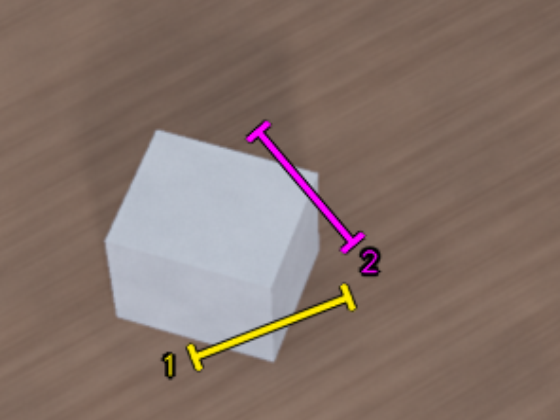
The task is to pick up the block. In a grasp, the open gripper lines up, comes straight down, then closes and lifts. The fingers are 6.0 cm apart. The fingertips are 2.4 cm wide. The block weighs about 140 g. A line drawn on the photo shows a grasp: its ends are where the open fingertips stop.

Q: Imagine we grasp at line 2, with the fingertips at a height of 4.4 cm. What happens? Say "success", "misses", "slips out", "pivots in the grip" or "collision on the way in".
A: slips out
